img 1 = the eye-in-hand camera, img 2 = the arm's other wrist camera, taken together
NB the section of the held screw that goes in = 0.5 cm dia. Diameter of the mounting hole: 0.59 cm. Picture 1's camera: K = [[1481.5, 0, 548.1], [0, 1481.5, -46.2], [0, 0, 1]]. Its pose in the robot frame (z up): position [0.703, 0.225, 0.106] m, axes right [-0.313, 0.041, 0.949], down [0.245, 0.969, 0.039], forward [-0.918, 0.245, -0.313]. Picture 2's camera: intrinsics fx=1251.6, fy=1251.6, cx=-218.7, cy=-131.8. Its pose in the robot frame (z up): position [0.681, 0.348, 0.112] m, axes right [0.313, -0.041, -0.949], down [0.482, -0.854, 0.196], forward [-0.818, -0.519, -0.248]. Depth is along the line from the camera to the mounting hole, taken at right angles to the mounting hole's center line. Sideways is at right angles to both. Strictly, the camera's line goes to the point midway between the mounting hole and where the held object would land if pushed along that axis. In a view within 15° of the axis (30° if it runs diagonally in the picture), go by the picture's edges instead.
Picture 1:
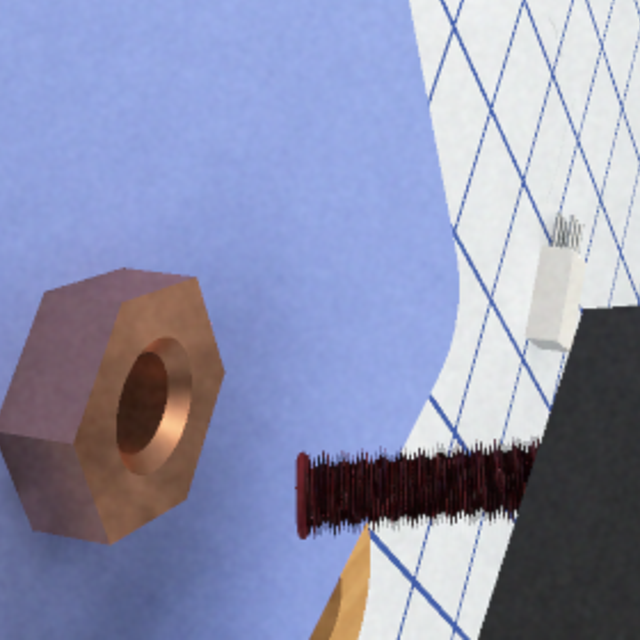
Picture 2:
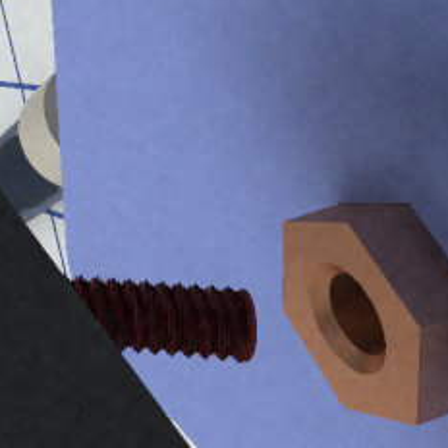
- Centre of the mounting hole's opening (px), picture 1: [155, 405]
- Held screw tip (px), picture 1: [298, 495]
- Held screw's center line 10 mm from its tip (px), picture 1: [470, 483]
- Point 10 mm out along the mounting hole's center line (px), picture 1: [305, 428]
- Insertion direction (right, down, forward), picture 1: [-0.95, -0.04, 0.31]
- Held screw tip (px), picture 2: [247, 325]
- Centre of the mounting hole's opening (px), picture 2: [345, 317]
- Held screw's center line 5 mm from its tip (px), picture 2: [173, 319]
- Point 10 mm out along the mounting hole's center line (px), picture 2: [227, 358]
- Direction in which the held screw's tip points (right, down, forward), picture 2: [0.99, 0.05, -0.10]
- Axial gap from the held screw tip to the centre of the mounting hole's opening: 9 mm
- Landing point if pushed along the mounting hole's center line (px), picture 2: [363, 286]
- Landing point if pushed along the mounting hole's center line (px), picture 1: [156, 471]
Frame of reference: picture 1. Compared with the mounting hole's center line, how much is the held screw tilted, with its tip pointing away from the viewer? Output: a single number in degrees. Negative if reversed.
-21.4
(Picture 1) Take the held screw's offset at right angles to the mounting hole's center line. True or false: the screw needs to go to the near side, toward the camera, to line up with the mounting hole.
True
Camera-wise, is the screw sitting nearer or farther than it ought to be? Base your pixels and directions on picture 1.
farther
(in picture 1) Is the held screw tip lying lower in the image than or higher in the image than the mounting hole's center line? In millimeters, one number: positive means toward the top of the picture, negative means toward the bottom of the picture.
-4
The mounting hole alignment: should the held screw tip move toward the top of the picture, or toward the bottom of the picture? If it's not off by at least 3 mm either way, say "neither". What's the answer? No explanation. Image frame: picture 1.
Up
